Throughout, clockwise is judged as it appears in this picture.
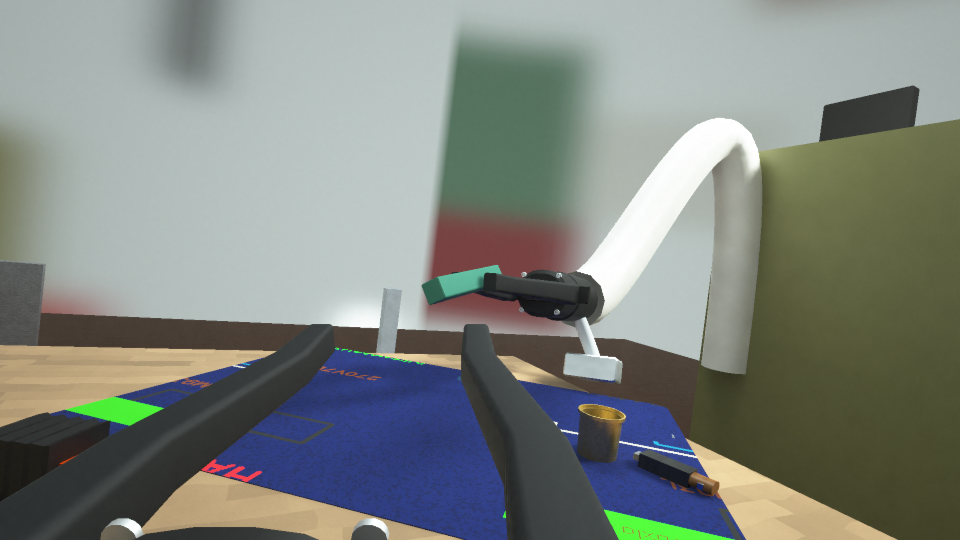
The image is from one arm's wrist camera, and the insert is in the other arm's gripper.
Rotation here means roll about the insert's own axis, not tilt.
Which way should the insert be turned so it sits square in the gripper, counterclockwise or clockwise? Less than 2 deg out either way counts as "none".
clockwise
